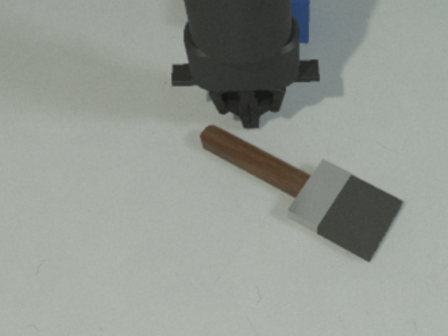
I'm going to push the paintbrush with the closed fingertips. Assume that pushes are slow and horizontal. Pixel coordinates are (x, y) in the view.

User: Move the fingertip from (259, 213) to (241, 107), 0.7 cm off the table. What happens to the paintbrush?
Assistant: It slides, and turns clockwise by about 25° (seen from above).
